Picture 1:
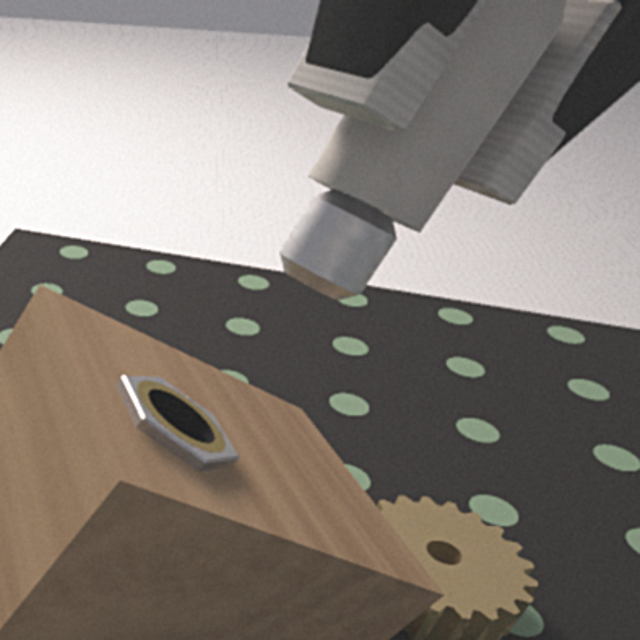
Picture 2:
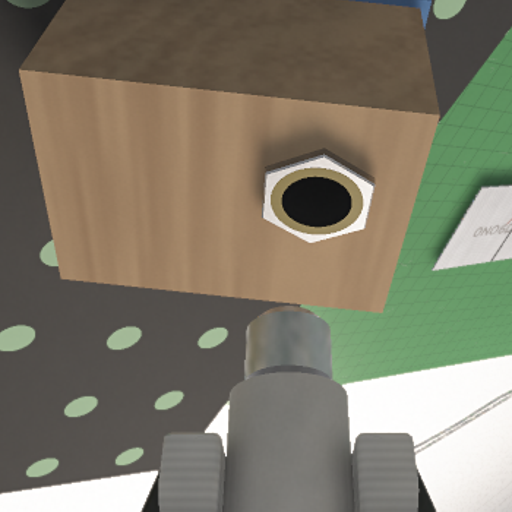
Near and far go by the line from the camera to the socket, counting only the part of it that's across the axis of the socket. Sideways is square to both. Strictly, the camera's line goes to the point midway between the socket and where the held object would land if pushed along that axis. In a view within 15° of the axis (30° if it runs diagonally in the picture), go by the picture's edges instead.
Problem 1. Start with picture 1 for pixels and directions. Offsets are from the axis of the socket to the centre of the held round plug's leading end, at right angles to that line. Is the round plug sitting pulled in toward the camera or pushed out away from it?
Pushed out away from the camera, 2.8 mm.
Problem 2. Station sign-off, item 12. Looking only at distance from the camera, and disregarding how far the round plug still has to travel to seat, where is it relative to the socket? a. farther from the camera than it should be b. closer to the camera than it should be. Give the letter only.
a
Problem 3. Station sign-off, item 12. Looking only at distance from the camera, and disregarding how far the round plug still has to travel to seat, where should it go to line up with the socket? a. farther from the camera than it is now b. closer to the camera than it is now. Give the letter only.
b
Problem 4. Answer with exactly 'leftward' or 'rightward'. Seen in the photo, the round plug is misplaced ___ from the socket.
rightward
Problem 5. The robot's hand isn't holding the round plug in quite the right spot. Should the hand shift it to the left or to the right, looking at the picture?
It should shift it to the left.
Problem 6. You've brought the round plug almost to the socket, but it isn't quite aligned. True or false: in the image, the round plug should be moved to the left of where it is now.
True
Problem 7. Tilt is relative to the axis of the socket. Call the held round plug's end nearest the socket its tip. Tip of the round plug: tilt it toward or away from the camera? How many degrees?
Away, 3°
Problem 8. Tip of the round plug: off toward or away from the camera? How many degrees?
Toward, 3°
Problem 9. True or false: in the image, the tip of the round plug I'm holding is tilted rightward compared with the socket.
True
